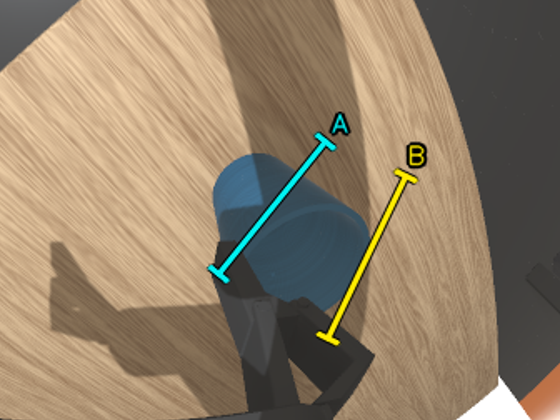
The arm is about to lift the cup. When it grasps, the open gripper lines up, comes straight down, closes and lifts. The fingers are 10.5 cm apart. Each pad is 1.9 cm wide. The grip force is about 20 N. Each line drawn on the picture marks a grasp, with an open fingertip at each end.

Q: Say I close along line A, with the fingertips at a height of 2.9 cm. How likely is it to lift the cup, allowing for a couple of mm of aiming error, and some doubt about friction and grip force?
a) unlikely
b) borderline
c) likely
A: c
